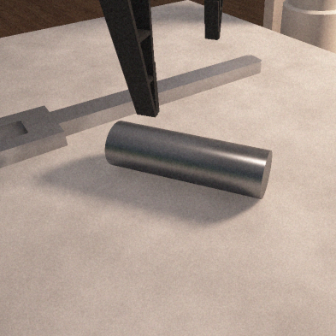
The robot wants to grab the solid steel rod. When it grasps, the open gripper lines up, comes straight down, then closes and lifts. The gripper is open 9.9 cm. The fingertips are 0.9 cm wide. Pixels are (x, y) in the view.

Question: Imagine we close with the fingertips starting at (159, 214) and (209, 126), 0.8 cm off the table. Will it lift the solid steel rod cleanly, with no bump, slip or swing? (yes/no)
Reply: yes
